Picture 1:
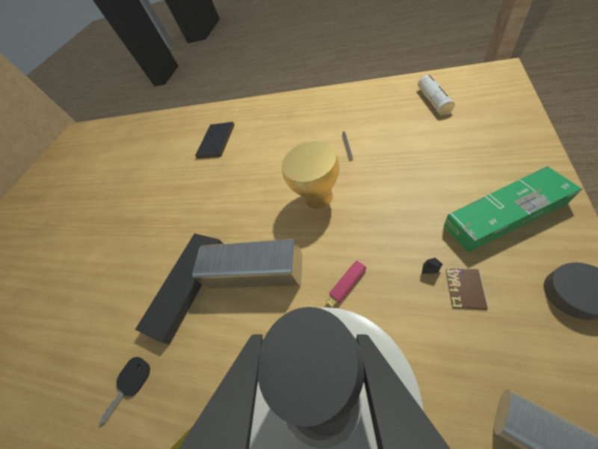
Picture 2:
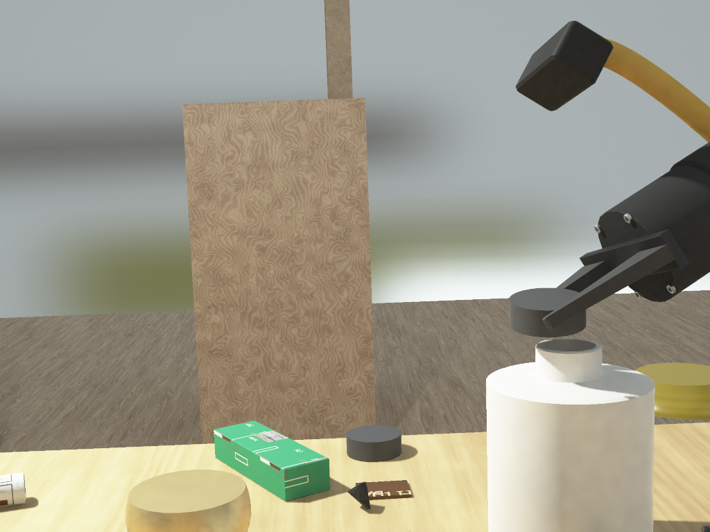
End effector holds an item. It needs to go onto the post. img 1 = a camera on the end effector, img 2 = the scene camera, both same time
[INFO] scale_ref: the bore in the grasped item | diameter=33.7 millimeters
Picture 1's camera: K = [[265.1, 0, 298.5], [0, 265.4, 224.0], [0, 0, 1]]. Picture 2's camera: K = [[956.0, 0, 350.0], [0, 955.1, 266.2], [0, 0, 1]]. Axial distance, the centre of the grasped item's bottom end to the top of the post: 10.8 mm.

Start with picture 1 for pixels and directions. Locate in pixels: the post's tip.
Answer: (318,398)
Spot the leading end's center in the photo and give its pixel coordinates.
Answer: (316,365)
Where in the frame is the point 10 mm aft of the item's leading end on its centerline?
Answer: (307,361)
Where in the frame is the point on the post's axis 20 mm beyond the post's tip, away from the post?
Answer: (308,398)
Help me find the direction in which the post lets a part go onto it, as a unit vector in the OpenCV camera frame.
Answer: [0.24, 0.53, 0.81]
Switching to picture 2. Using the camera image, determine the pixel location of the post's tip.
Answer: (568,345)
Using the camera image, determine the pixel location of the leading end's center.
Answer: (547,324)
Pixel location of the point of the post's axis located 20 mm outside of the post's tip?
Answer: (568,305)
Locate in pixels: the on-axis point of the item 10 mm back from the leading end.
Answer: (547,305)
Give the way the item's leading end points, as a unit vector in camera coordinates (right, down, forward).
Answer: [0.06, 0.96, 0.26]
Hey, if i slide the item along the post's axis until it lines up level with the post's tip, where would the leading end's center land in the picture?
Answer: (547,346)
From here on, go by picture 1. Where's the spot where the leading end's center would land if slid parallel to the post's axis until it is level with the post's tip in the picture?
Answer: (321,368)
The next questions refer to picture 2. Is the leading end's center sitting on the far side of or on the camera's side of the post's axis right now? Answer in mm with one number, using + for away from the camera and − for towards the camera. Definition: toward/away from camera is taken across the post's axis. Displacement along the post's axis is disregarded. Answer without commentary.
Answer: -2.9
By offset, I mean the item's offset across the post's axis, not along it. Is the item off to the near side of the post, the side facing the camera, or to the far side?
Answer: near
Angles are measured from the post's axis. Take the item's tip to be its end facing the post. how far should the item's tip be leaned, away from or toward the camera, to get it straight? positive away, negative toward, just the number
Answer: -7°
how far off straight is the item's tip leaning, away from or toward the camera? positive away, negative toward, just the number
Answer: +7°
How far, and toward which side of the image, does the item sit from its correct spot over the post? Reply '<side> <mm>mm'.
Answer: left 10.3mm
